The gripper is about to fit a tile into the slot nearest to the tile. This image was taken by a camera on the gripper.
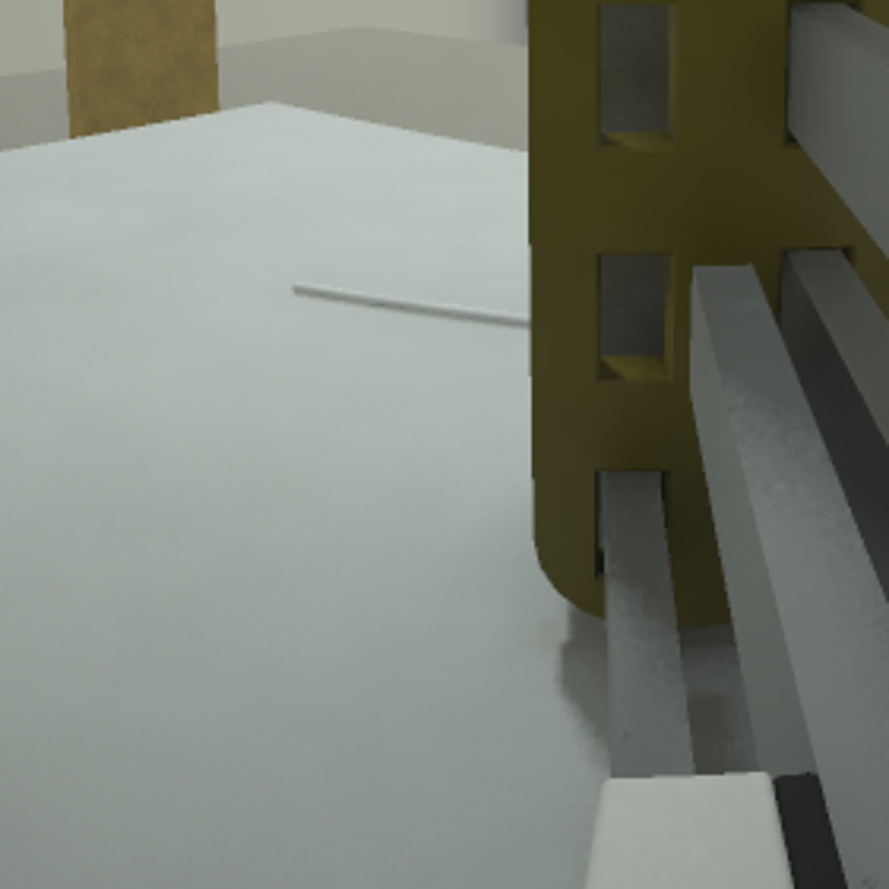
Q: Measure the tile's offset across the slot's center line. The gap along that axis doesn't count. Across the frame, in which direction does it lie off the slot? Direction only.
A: right

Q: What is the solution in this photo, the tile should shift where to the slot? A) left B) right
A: A

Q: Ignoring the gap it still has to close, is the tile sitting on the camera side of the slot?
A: Yes

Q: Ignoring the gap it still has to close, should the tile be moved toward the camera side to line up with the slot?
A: No

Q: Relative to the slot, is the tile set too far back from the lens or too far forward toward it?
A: Too far forward toward the lens, 1 mm.
